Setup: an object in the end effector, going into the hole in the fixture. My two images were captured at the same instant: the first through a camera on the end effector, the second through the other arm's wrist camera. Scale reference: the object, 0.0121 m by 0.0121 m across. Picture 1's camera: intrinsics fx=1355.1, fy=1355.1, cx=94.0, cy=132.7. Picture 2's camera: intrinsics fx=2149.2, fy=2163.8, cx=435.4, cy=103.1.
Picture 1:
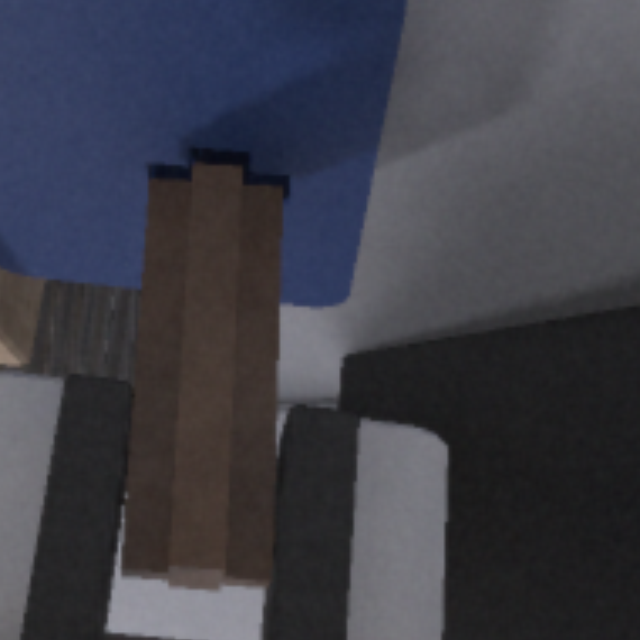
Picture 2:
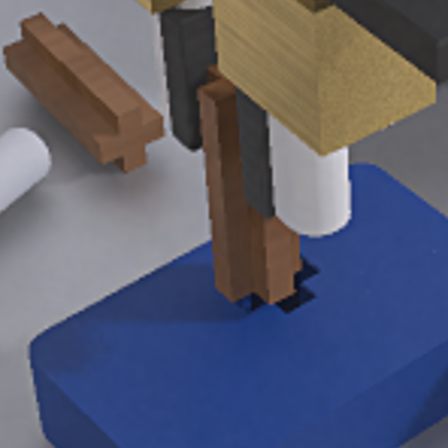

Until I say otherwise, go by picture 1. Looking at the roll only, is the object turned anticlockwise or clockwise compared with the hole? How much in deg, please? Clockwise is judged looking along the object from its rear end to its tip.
clockwise, 2.9 degrees
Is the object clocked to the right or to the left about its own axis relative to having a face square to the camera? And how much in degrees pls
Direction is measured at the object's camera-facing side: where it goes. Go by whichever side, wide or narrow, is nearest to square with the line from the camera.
right, 0.8 degrees
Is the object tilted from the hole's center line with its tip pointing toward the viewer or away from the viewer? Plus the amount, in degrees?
toward, 2.6 degrees
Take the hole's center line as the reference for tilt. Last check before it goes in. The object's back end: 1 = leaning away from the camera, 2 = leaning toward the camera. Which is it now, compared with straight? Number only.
1
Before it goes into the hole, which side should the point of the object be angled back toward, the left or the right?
It should be angled back toward the right.
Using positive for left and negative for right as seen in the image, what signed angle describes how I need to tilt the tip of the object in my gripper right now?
-3.8°
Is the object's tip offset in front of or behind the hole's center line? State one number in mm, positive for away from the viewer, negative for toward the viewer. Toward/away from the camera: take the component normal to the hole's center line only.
-2.7
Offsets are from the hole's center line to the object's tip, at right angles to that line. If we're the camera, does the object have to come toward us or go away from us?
away from us
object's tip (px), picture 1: (215, 192)
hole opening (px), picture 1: (219, 183)
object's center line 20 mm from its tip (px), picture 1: (204, 406)
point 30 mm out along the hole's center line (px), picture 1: (181, 499)
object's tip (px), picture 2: (258, 279)
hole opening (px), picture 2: (273, 281)
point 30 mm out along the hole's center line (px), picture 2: (260, 120)
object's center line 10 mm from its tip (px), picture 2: (254, 223)
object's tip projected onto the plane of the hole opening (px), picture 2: (259, 290)
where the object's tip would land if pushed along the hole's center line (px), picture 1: (217, 170)
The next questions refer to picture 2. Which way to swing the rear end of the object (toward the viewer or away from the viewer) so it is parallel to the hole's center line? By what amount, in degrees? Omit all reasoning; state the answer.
toward, 4.6 degrees
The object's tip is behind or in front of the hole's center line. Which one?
in front
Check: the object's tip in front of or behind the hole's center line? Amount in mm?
in front, 1.6 mm
